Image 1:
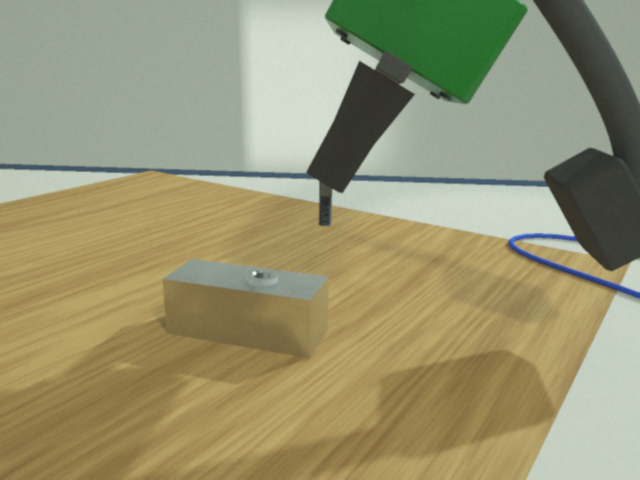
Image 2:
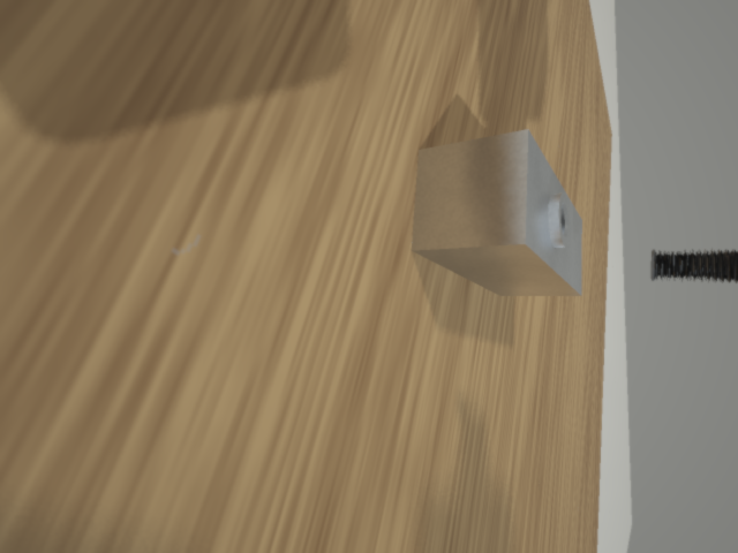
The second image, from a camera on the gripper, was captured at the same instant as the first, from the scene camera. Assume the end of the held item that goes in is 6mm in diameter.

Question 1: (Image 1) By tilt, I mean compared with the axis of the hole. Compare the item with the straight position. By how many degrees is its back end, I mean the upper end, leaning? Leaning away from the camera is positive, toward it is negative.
+3°
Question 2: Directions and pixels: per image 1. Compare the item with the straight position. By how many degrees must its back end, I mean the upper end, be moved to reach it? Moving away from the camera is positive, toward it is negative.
-3°
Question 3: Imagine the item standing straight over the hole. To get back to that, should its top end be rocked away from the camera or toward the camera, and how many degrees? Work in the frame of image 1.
Toward the camera, 3 degrees.
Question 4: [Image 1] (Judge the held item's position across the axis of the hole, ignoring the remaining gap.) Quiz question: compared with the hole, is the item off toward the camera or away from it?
Away from it
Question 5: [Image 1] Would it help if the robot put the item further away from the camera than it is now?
No
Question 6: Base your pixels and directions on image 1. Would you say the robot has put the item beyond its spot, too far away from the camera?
Yes
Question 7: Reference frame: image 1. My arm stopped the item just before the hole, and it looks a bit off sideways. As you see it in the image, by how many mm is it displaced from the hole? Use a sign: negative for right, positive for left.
-27.0 mm
